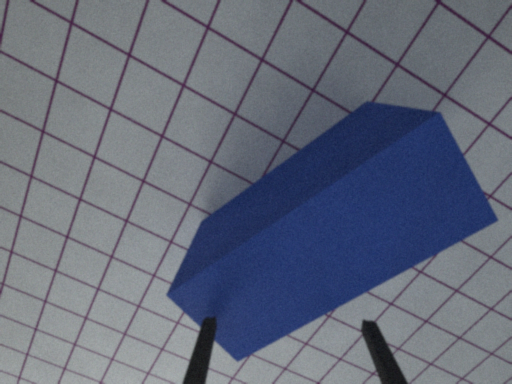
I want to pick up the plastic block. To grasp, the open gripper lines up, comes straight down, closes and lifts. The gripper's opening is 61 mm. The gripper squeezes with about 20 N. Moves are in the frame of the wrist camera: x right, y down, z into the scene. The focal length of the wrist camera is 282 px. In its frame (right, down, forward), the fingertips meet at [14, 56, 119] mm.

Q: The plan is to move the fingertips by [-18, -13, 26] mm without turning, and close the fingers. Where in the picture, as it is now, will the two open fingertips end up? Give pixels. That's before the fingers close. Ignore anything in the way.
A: [189, 274] and [307, 275]

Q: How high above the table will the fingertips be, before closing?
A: 43 mm

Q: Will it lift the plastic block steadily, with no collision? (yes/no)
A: no

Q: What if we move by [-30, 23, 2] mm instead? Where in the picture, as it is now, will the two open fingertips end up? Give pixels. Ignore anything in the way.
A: [147, 372] and [289, 376]
